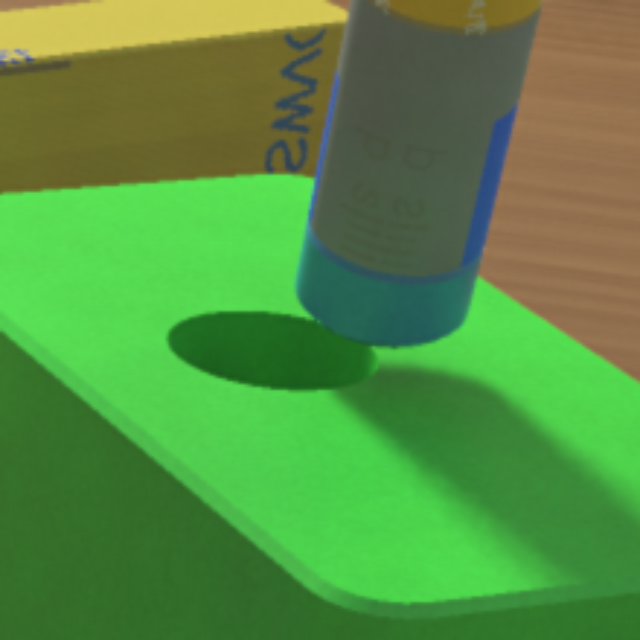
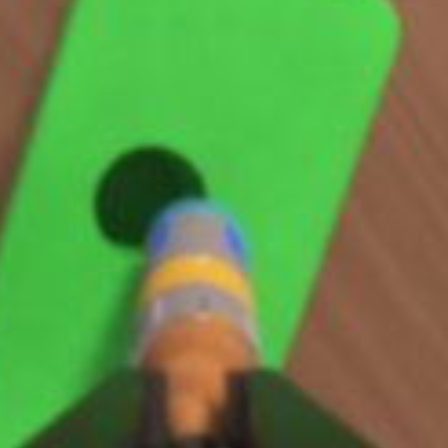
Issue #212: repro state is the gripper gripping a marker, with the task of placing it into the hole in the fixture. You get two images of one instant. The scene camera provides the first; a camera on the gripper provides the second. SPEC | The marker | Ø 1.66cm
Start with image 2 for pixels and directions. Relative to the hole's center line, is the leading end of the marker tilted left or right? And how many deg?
9° right
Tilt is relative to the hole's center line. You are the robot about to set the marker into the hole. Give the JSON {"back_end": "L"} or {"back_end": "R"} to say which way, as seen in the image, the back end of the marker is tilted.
{"back_end": "L"}
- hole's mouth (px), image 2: [151, 205]
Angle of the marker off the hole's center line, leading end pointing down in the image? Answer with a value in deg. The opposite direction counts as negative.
-10
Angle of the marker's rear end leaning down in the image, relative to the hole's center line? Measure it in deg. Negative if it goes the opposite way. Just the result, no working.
10
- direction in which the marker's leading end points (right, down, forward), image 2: [0.01, -0.39, 0.92]
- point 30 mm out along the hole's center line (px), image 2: [177, 219]
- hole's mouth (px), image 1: [272, 349]
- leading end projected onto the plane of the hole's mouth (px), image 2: [189, 242]
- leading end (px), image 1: [379, 303]
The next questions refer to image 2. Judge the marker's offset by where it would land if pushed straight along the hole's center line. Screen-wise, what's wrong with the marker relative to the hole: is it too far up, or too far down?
It's too far down on the screen.
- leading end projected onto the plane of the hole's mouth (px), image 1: [370, 358]
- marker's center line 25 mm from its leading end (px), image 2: [195, 291]
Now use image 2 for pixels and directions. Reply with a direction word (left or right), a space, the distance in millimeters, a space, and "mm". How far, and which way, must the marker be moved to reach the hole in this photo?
left 6.7 mm
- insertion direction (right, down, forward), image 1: [-0.06, 0.87, 0.49]
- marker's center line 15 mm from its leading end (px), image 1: [409, 169]
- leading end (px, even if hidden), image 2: [194, 246]
